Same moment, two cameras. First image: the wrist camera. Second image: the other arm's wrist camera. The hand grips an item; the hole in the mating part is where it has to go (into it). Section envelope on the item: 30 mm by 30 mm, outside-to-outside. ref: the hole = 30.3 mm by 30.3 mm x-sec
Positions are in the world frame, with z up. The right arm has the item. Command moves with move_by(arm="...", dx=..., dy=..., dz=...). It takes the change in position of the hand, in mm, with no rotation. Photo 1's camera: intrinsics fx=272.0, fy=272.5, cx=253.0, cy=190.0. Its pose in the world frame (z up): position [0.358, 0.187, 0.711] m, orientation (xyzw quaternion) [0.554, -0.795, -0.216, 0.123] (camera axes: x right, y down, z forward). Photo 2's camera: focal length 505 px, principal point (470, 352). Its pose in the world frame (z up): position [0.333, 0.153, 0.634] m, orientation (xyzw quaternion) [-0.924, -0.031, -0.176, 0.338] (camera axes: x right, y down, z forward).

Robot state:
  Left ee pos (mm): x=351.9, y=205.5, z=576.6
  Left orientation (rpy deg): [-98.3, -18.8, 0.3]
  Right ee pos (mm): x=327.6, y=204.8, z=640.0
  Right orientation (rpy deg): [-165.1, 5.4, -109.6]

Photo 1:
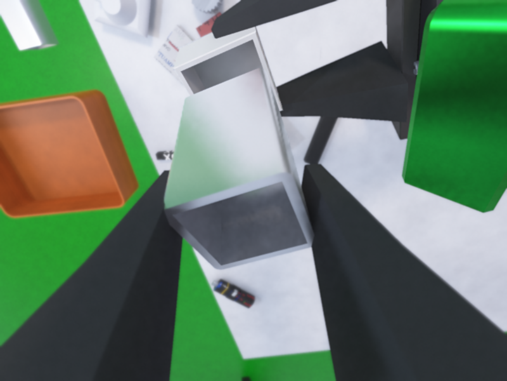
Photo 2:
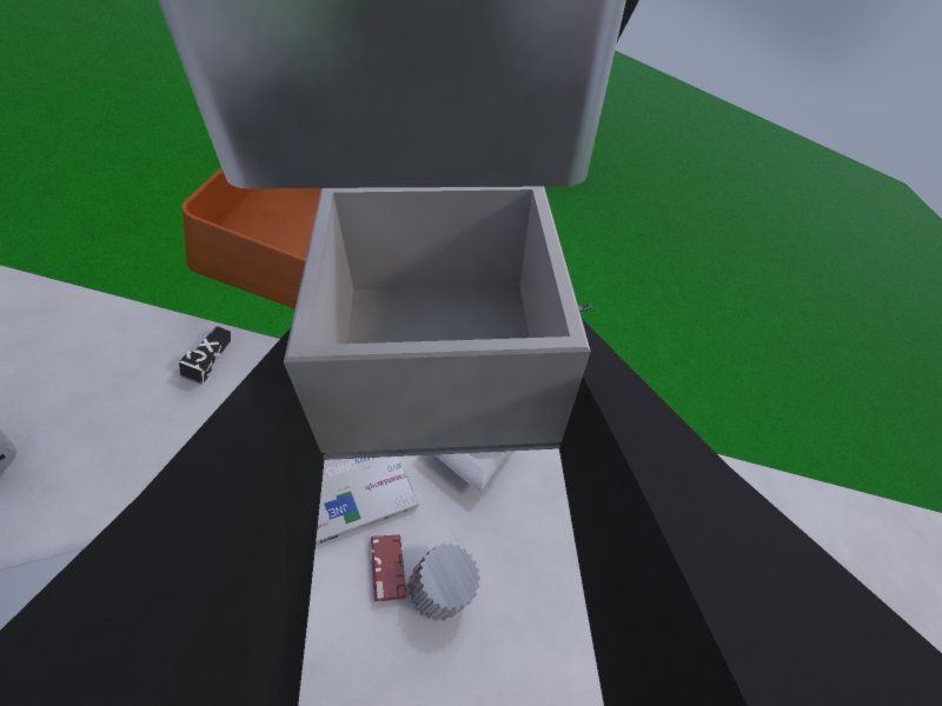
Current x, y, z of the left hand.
x=351.9, y=205.5, z=576.6
